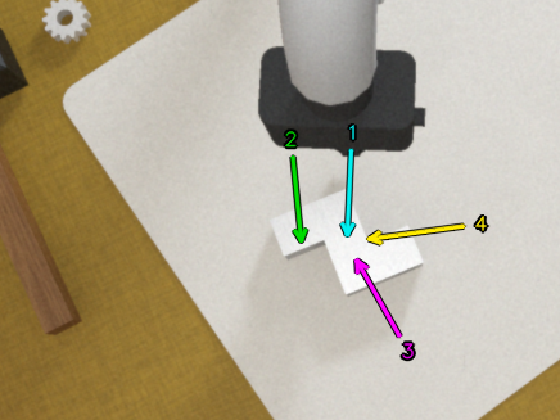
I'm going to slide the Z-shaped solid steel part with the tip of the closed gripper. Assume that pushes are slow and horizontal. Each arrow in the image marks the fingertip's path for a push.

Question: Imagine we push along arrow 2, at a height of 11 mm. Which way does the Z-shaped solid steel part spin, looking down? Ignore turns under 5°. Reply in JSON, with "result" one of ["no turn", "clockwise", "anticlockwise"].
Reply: {"result": "anticlockwise"}
